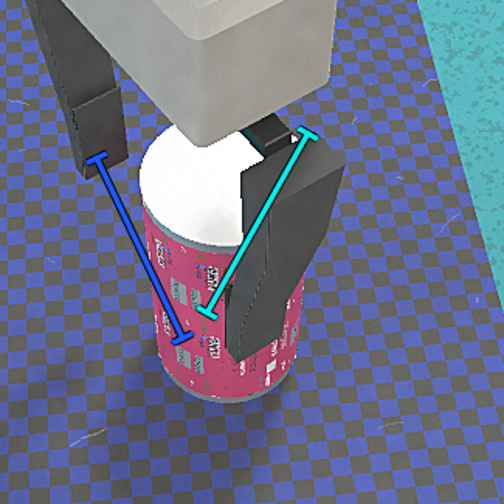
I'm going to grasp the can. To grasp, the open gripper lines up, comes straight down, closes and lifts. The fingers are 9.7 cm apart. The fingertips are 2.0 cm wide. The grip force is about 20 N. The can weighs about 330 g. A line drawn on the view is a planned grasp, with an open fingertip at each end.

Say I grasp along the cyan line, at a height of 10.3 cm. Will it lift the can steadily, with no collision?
Yes.
